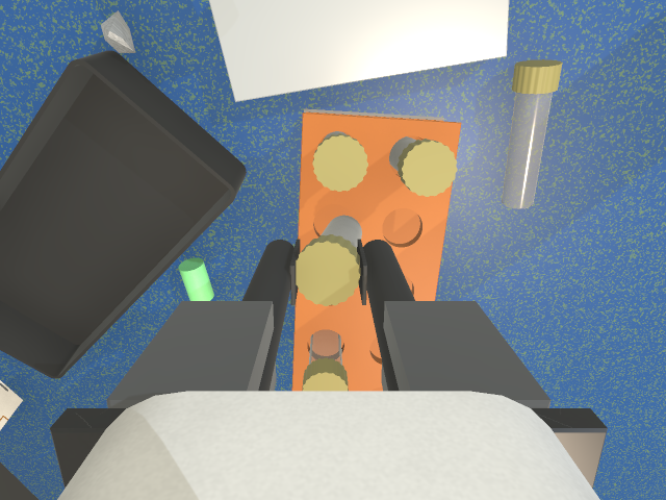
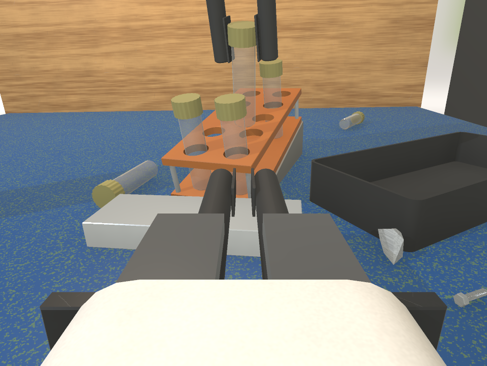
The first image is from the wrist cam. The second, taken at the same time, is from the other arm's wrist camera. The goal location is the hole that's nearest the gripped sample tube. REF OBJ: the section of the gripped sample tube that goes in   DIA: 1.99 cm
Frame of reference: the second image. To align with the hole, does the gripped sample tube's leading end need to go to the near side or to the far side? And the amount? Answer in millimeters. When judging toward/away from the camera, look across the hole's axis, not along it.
Near side, 4 mm

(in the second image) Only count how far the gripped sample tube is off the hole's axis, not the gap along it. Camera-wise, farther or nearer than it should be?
Farther

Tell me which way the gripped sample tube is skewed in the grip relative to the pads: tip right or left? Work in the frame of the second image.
Left

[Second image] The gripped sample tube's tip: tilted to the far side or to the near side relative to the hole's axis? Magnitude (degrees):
Far side, 7 degrees

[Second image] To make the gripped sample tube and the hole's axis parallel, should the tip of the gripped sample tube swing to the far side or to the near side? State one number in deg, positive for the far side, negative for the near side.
-7

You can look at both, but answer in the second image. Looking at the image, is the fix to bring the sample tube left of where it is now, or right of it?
The fix is to bring it right.

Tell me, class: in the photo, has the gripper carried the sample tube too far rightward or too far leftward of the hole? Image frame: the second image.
It has carried it too far leftward.

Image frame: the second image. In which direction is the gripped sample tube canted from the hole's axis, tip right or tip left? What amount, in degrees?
Left, 4 degrees

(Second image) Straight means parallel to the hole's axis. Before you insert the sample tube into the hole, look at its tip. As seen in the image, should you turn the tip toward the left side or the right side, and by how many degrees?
The right side, 4 degrees
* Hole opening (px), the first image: [333, 224]
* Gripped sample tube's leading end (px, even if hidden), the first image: [344, 232]
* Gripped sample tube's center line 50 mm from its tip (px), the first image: [335, 252]
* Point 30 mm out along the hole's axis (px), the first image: [334, 238]
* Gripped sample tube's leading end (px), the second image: [244, 122]
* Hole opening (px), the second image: [251, 133]
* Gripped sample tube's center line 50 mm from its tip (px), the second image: [243, 71]
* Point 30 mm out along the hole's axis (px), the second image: [248, 103]
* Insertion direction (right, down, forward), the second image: [0.10, 0.84, 0.53]
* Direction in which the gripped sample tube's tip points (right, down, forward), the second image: [0.02, 0.77, 0.63]
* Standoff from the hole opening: 10 mm
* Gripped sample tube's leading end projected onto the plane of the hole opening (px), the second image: [246, 132]
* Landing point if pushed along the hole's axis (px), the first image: [343, 228]
